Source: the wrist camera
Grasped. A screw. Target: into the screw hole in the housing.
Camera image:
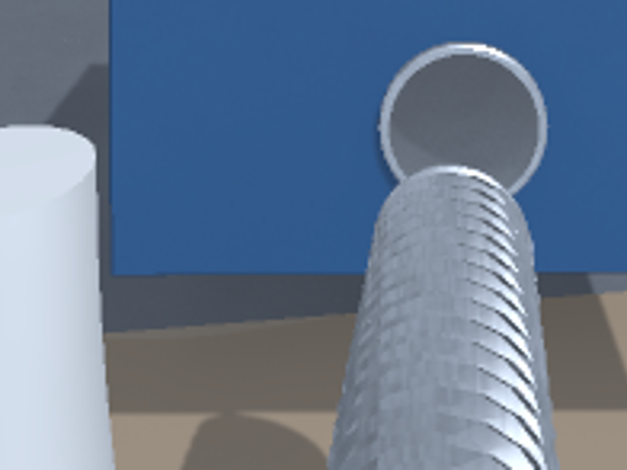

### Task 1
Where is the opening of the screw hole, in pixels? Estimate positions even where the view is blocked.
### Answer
(464, 128)
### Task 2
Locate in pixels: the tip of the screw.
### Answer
(451, 240)
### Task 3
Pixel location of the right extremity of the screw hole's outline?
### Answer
(538, 117)
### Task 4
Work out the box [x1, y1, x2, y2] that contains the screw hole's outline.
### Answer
[389, 54, 538, 202]
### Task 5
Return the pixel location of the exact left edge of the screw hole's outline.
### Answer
(389, 140)
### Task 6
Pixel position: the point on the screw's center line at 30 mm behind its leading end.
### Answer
(445, 409)
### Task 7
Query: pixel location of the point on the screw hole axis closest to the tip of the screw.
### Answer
(473, 181)
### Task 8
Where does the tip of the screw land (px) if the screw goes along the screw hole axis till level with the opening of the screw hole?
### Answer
(444, 182)
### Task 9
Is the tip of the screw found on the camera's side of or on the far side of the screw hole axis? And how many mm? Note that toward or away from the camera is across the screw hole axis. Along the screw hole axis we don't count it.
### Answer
Far side, 6.9 mm
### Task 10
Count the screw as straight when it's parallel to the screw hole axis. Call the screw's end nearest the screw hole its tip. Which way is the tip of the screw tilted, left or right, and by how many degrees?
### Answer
Right, 5 degrees
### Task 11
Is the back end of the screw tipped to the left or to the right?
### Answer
left
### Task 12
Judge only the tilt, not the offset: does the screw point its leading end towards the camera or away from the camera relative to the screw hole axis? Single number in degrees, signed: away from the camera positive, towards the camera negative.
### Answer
3
